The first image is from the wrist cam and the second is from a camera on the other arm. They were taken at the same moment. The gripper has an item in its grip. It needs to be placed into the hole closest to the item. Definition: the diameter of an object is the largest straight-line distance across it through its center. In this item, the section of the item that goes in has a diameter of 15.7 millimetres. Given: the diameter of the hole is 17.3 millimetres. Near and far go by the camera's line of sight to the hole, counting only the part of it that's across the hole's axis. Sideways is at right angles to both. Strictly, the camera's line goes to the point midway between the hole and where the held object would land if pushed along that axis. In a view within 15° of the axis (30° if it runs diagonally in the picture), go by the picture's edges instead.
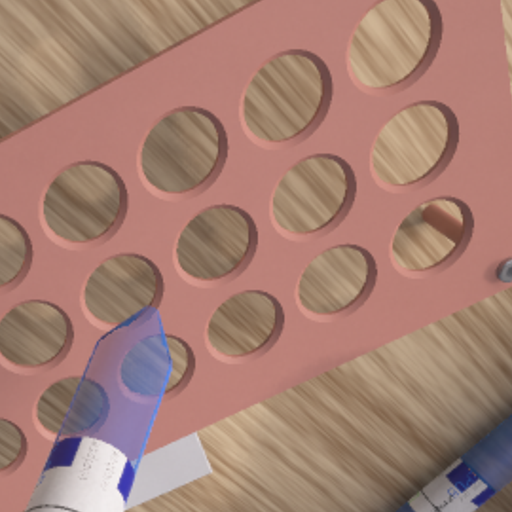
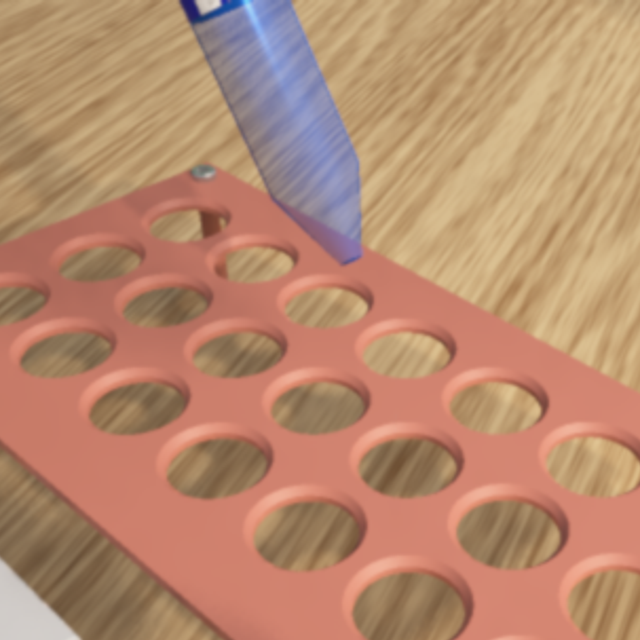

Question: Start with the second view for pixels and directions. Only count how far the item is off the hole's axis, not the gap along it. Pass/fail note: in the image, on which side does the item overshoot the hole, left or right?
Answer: Right

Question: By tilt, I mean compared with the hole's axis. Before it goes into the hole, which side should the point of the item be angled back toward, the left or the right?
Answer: It should be angled back toward the left.

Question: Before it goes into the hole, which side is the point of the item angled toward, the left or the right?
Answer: It's angled toward the right.

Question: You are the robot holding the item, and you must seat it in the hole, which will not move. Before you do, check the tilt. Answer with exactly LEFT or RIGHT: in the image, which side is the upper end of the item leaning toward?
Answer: LEFT

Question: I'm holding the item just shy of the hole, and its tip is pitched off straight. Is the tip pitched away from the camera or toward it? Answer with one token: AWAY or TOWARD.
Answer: TOWARD

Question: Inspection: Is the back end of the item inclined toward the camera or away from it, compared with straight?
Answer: The back end is inclined 23° away from the camera.

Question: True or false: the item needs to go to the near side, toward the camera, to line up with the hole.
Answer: True

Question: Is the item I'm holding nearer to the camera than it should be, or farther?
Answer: It's farther than it should be.
